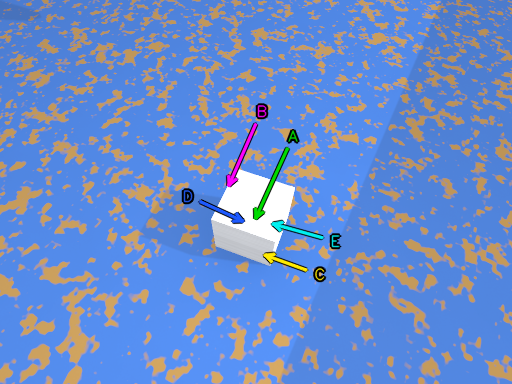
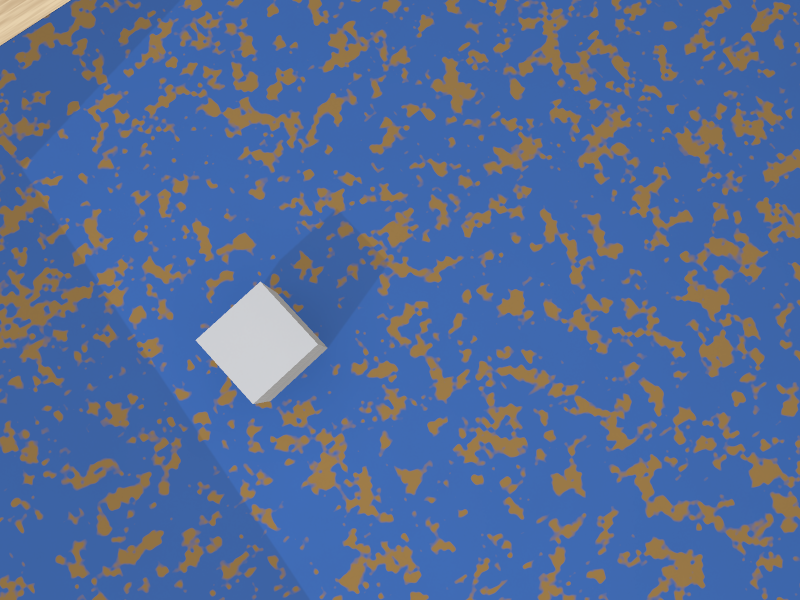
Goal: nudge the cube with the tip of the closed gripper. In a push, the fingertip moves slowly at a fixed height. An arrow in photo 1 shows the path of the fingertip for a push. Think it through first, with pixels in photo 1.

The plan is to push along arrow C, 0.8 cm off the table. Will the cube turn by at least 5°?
Center of mass: (253, 218)
Path: (305, 269) to (265, 255)
Looking along the push, its line passes 1.4 cm left of the center of mass.
Pushing on the left turns it clockwise.
Answer: Yes.
